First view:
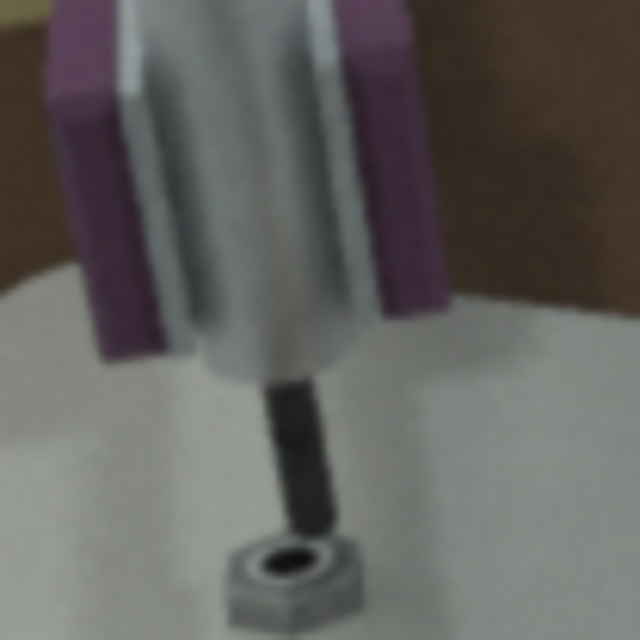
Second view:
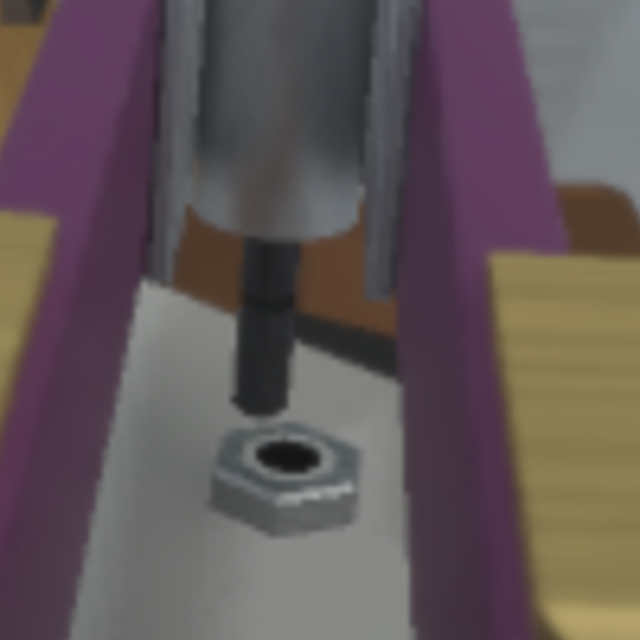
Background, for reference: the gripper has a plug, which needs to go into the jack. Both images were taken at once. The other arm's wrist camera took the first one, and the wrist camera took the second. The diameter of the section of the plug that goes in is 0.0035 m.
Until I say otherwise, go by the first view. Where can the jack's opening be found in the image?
(290,561)
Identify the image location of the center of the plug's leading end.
(314,531)
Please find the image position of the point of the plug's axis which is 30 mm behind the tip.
(239,115)
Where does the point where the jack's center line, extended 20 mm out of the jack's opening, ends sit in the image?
(240,291)
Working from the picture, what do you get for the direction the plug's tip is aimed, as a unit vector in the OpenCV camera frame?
[0.13, 0.83, 0.54]
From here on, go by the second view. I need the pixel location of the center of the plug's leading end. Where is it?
(259,409)
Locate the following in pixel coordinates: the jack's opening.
(288,457)
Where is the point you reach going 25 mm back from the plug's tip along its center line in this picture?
(288,36)
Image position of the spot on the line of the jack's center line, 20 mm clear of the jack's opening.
(312,171)
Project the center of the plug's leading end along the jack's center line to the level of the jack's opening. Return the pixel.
(256,445)
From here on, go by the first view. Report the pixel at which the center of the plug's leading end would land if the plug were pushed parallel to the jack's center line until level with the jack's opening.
(320,566)
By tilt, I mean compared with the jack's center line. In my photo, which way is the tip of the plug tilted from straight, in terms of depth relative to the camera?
Away from the camera
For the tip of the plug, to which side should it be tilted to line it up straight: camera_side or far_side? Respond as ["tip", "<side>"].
["tip", "camera_side"]
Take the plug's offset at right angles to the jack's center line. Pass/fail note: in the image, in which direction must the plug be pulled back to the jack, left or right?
Left
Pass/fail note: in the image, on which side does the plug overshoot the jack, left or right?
Right
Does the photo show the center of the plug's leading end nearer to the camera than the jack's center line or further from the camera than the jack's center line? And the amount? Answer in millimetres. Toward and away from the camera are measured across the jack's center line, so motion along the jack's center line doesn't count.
nearer, 1.3 mm
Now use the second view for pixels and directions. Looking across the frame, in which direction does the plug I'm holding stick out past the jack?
To the left.
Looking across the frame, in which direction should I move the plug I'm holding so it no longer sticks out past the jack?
To the right.
